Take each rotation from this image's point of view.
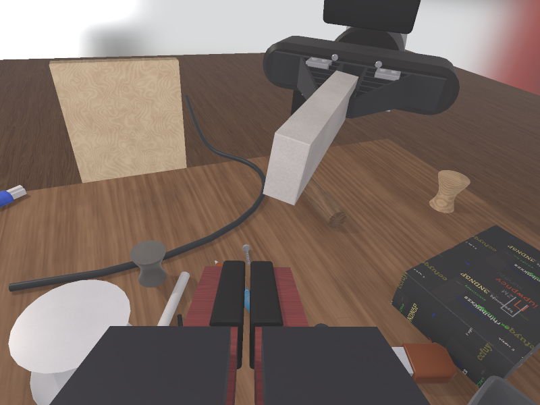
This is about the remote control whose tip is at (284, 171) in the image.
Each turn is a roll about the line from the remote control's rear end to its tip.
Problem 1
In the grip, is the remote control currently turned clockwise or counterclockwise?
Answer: clockwise
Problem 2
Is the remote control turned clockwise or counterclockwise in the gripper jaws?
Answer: clockwise
